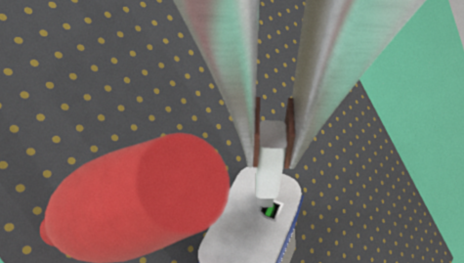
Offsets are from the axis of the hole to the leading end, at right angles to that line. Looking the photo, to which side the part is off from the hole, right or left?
Left

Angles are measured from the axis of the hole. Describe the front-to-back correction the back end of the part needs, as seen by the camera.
Leaning toward the camera

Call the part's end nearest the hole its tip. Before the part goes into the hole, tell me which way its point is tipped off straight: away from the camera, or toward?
Toward

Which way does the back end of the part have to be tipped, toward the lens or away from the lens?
Toward the lens

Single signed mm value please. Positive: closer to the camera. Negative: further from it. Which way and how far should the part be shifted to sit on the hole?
4

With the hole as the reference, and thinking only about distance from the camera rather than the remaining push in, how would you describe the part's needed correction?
Closer to the camera

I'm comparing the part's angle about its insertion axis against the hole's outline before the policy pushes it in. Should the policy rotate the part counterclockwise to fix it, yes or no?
No.
